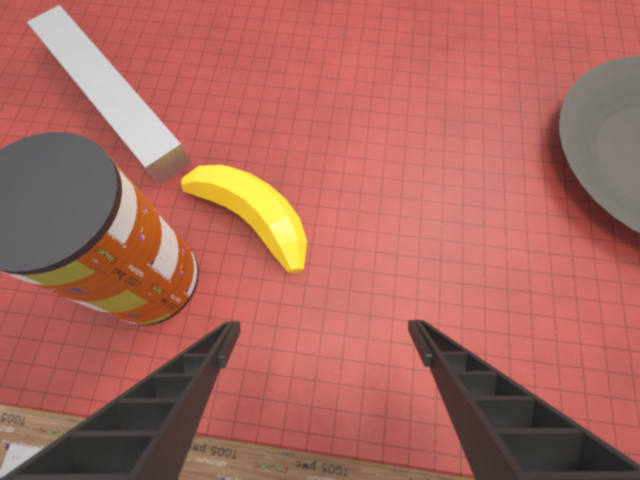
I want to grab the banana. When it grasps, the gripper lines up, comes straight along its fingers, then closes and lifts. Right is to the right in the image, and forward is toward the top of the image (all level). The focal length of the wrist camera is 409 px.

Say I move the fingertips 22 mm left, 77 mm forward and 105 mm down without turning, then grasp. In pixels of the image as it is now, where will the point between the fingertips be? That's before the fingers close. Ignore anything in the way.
(291, 239)

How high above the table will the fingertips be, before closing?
16 mm

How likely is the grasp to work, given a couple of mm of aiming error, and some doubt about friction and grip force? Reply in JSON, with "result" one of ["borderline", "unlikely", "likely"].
{"result": "unlikely"}

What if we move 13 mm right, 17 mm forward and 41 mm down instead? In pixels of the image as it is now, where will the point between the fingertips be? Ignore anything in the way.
(350, 305)

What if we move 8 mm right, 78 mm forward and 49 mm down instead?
(338, 199)

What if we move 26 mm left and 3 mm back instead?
(253, 334)

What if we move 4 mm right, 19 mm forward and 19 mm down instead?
(332, 288)
